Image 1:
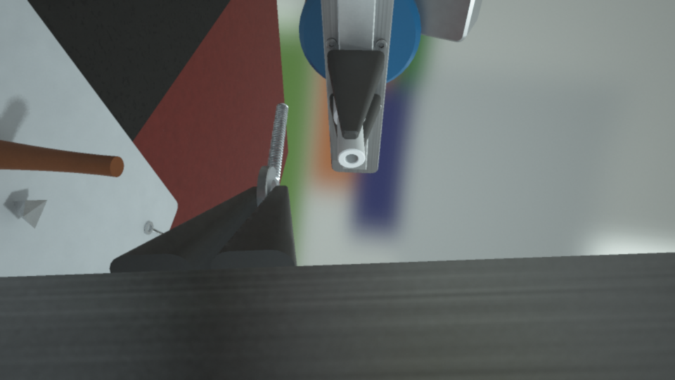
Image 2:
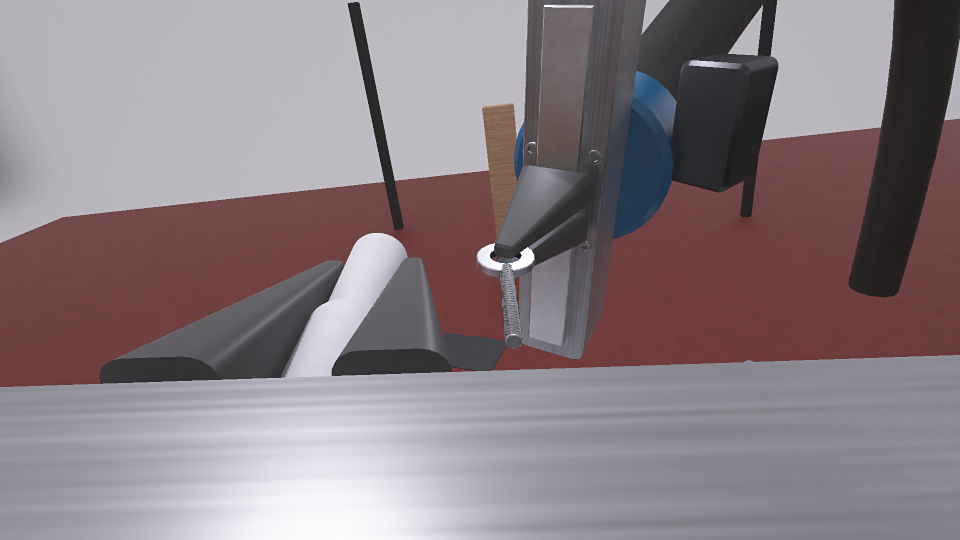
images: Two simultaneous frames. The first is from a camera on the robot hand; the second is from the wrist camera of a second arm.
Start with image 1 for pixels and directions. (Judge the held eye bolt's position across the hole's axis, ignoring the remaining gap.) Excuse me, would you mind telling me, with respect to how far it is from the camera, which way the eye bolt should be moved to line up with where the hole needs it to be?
Farther from the camera

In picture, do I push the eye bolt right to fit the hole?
Yes

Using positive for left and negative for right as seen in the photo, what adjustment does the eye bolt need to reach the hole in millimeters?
-25.1 mm
